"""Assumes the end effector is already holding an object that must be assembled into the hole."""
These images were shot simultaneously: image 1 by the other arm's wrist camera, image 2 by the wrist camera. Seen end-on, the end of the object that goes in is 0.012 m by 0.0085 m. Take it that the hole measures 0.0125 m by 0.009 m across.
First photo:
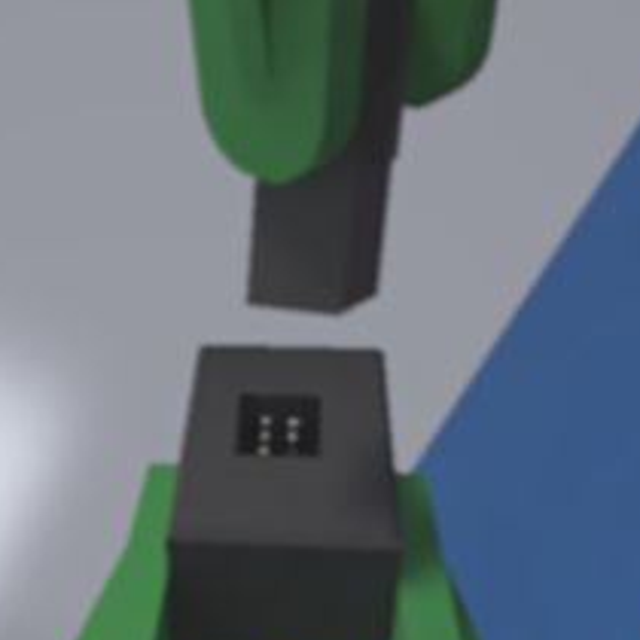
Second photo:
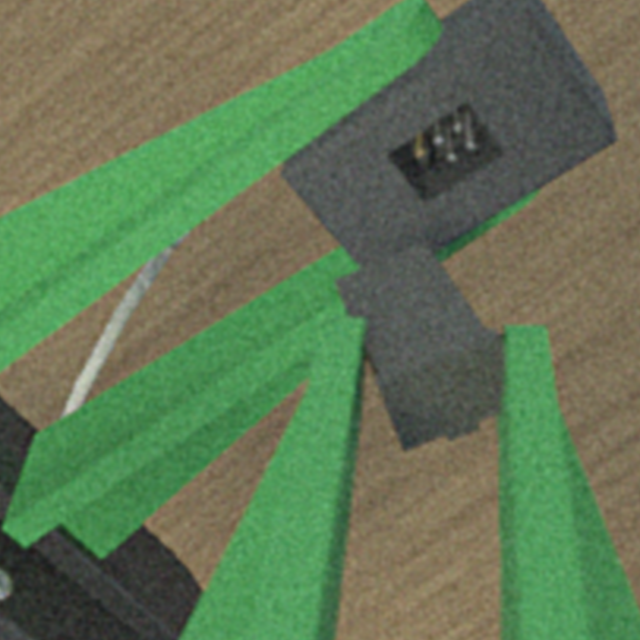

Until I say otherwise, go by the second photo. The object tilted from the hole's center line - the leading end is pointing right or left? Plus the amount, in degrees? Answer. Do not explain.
15° left

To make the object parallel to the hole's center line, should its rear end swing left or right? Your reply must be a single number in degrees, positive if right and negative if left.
-15

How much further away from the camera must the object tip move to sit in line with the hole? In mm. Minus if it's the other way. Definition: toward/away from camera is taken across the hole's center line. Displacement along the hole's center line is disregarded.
-8.3

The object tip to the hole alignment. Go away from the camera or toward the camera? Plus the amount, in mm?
8.3 mm toward

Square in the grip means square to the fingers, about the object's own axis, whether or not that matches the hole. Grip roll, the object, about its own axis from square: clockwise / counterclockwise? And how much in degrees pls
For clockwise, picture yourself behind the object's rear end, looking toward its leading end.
19° counterclockwise

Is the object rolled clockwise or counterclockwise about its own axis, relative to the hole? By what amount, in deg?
19° clockwise

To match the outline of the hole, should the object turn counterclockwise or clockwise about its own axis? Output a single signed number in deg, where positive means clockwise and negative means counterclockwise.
-19

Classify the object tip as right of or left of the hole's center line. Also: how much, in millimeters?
7.3 mm left

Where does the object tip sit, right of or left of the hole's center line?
left

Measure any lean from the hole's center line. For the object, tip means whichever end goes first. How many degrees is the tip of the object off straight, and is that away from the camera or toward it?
7°, away from the camera
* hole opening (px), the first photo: (279, 424)
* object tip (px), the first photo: (314, 301)
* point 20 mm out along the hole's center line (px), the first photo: (285, 246)
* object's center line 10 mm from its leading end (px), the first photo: (324, 185)
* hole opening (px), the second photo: (445, 154)
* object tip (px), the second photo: (389, 289)
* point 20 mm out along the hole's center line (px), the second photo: (449, 230)
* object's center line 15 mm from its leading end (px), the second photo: (421, 343)
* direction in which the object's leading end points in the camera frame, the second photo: [-0.16, -0.49, 0.86]
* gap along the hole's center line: 19.4 mm
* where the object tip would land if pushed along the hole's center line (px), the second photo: (390, 212)
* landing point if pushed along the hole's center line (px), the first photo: (304, 482)

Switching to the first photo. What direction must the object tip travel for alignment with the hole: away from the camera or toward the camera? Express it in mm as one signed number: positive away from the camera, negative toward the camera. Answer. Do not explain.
10.7

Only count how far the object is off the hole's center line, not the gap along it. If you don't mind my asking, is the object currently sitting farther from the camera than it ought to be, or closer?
closer
